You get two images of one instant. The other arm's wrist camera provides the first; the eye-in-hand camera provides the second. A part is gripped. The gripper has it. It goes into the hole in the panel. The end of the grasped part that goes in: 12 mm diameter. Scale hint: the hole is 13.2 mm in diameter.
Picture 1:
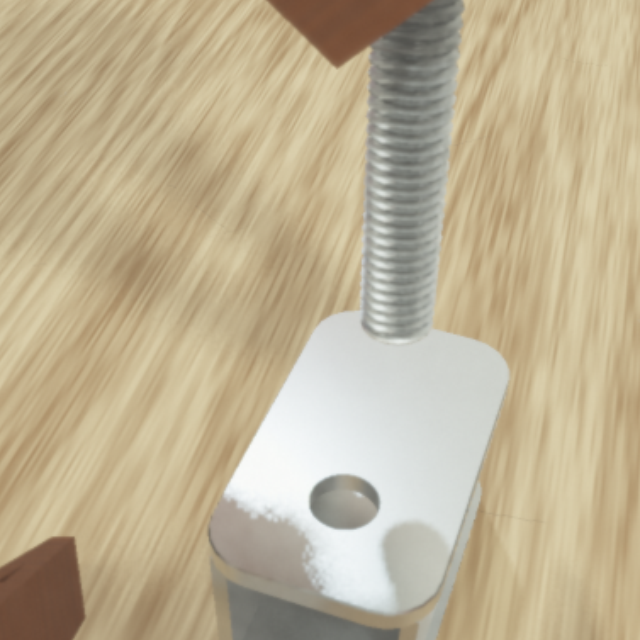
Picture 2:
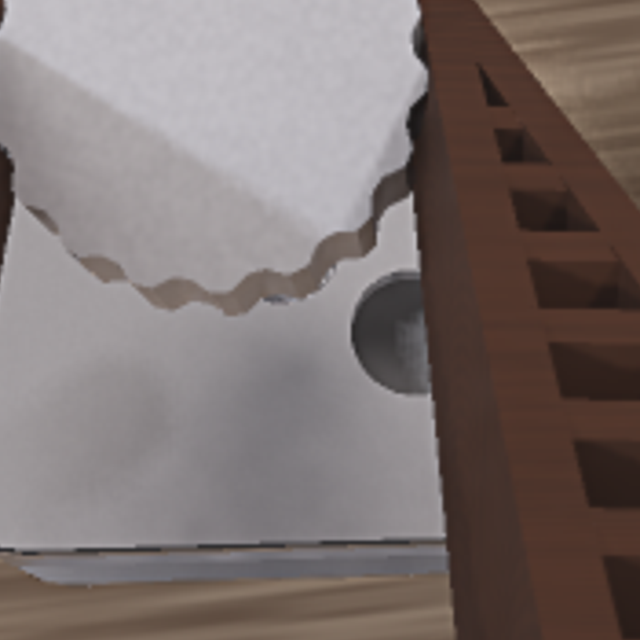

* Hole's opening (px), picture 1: [344, 501]
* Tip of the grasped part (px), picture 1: [396, 324]
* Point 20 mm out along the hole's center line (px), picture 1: [349, 425]
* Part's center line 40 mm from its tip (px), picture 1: [412, 76]
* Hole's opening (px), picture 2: [413, 332]
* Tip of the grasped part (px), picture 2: [281, 241]
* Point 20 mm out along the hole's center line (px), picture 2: [420, 293]
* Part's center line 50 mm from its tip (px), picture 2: [226, 120]
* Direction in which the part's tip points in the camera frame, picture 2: [0.15, 0.33, 0.93]
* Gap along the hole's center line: 32 mm
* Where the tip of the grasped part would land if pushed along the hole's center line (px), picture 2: [288, 308]
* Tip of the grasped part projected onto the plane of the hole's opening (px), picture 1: [381, 454]
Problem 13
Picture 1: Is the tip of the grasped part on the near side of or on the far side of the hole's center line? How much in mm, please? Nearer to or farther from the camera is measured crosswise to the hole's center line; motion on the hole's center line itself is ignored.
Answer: Far side, 12 mm
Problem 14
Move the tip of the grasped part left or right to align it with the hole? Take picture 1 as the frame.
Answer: Left
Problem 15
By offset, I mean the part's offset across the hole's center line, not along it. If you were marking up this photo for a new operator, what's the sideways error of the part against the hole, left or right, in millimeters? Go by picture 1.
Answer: Right, 6 mm
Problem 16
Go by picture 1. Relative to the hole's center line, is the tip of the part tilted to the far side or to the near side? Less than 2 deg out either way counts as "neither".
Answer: Near side
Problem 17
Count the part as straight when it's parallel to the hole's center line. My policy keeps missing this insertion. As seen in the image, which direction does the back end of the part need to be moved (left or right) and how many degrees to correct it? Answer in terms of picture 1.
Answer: Right, 2.0 degrees
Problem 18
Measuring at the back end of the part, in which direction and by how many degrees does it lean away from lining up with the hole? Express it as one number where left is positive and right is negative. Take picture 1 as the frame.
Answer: +2.0°
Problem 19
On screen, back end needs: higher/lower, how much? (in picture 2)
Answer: Higher, 3.0°
